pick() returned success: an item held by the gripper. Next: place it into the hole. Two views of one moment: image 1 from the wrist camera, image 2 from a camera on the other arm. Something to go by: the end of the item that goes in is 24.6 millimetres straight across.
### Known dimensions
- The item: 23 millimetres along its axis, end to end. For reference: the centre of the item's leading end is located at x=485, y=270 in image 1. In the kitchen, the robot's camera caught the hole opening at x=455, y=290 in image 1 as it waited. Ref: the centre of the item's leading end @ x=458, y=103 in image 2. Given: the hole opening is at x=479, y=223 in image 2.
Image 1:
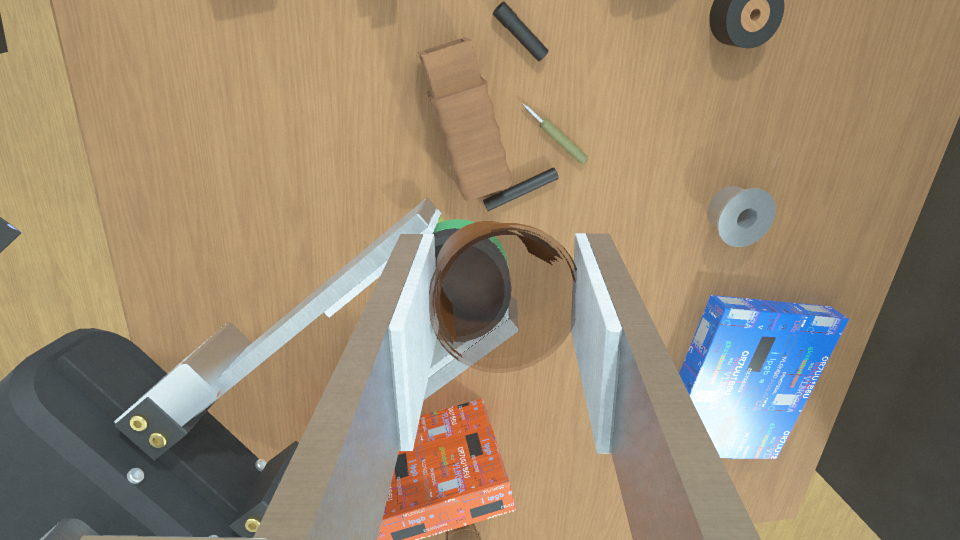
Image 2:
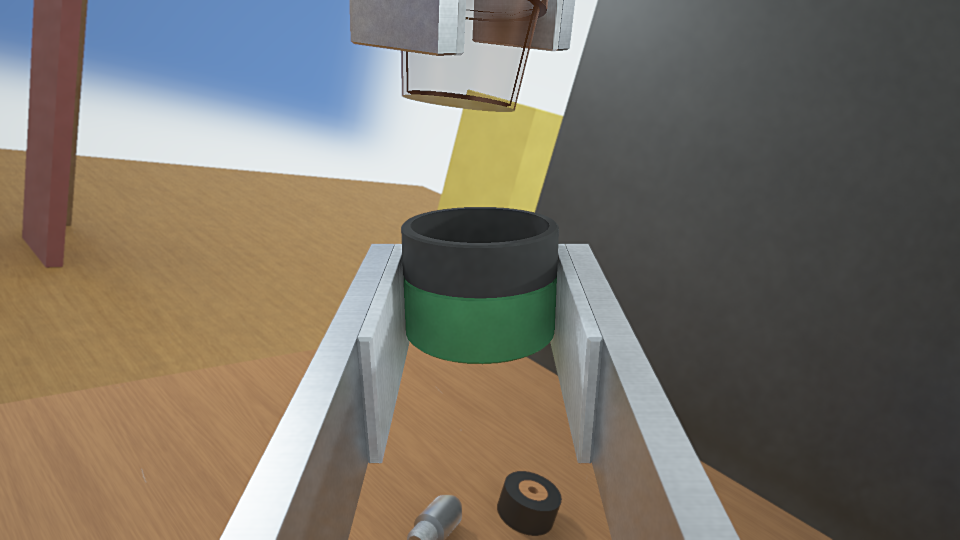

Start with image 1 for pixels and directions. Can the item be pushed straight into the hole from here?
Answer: No. Swing the item's rear end 11 degrees left, pivoting on its leading end. Move the item 7.6 mm left and 13.3 mm to the far side. Then guide it straight in.
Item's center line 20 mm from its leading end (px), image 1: x=504, y=297
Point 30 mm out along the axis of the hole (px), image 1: x=450, y=330
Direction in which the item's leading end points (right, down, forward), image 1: [-0.19, -0.28, 0.94]
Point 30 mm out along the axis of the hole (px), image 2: x=479, y=69
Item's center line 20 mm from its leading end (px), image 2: x=469, y=5
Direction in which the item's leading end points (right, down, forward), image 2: [-0.12, 0.97, 0.19]
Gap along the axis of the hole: 22.9 mm
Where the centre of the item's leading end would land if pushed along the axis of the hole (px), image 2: x=459, y=207
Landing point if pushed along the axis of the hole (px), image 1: x=484, y=247
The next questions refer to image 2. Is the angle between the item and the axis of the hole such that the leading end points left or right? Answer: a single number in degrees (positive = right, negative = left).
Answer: -7
